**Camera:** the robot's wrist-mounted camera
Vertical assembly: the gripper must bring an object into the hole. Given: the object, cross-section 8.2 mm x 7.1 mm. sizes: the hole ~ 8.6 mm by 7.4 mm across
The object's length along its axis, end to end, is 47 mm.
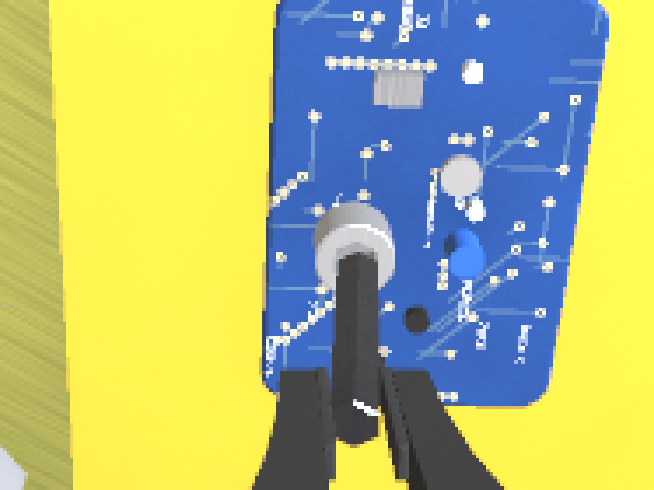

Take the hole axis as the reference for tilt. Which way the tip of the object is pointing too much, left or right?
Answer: It points too much to the right.
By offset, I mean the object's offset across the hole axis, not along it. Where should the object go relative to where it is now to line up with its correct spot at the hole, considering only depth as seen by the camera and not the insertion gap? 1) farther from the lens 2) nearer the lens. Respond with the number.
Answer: 1
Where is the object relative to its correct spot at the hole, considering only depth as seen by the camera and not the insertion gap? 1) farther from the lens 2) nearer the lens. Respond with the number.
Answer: 2
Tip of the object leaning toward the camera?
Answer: Yes
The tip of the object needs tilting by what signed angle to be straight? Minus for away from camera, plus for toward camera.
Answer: -2°
